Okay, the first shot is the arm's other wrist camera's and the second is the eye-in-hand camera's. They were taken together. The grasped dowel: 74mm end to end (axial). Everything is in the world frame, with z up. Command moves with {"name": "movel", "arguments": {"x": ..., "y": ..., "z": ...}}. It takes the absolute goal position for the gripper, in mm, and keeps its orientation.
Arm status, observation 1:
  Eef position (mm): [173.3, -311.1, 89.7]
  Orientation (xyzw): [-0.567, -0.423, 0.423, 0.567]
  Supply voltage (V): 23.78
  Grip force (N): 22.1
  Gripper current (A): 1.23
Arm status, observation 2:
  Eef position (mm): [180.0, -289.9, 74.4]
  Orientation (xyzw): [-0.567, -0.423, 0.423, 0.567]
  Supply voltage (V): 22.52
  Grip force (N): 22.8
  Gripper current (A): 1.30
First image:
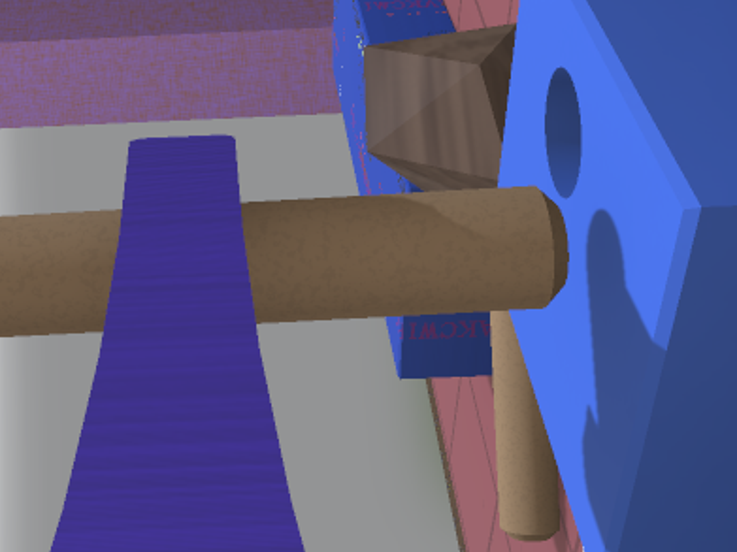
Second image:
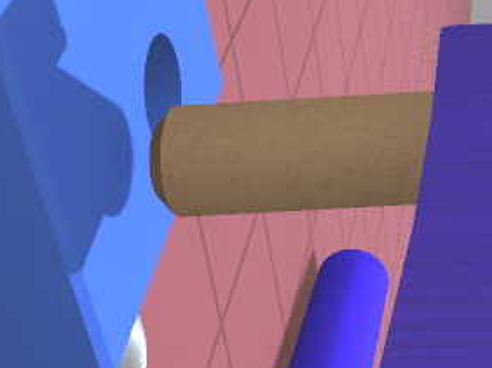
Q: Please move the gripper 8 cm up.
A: {"name": "movel", "arguments": {"x": 180.0, "y": -289.9, "z": 154.4}}
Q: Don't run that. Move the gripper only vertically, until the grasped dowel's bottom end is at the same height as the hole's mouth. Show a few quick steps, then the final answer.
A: Now at [180.0, -289.9, 74.4]
Move by [0.0, 0.0, -4.7]
x: 180.0 + 0.0 = 180.0
y: -289.9 + 0.0 = -289.9
z: 74.4 - 4.7 = 69.7
Answer: {"name": "movel", "arguments": {"x": 180.0, "y": -289.9, "z": 69.7}}
